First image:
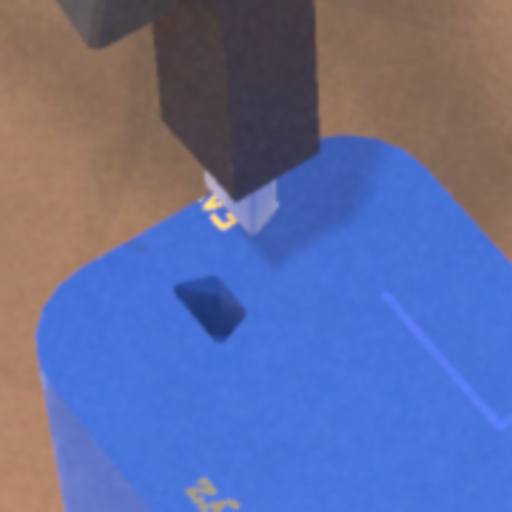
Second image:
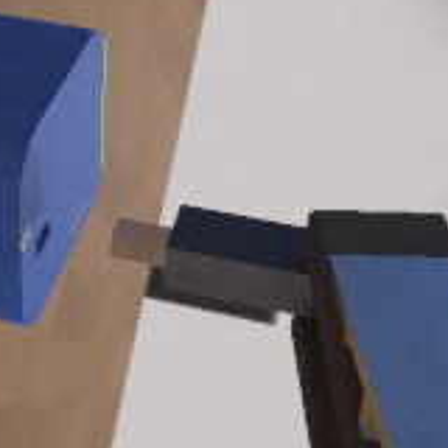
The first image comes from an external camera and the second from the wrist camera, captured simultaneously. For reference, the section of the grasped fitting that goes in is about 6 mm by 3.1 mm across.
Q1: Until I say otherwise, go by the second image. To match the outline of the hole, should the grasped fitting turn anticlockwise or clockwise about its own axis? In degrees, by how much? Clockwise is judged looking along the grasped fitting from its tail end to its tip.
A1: Clockwise, 1.4°
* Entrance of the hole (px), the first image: x=213, y=305
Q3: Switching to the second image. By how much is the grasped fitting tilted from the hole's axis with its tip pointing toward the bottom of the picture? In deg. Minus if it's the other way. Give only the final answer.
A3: +0.7
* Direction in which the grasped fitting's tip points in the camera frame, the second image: [-0.96, -0.17, 0.20]
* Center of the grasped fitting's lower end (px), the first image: x=245, y=200
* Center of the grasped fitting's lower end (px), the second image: x=115, y=234
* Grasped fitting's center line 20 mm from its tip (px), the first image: x=233, y=30
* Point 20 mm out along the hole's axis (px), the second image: x=183, y=268
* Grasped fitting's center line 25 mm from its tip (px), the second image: x=300, y=270
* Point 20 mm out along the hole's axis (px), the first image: x=196, y=142
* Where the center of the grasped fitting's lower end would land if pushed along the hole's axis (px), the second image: x=42, y=219
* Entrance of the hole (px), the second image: x=42, y=238
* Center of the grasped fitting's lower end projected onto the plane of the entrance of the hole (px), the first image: x=252, y=282
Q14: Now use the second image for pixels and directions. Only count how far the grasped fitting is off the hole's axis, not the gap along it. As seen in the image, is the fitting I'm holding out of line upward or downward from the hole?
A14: upward
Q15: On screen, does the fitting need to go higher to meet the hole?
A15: No
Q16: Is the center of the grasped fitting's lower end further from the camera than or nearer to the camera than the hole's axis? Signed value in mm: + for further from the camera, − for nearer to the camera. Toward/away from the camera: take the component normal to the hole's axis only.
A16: -2
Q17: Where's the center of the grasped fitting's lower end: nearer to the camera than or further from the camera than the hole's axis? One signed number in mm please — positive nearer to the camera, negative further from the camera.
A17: +2
